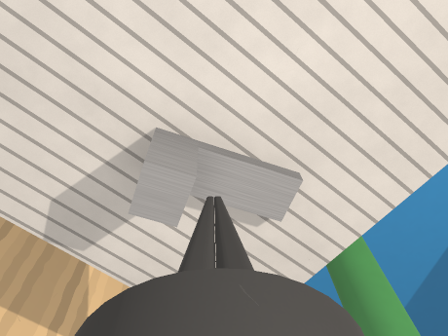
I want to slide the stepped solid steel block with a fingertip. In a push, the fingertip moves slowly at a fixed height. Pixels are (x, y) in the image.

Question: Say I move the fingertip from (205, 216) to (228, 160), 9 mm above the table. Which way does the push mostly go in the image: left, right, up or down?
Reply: up

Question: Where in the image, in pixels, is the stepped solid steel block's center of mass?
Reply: (194, 177)

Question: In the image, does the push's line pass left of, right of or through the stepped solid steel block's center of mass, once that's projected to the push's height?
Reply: Right of it

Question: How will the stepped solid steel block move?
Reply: It slides, and turns counterclockwise by about 45° (seen from above).
